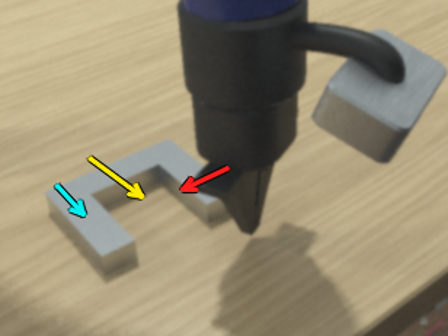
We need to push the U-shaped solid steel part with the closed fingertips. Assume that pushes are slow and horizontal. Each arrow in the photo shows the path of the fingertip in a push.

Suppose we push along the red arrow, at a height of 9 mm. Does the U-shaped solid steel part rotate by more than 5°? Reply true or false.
true
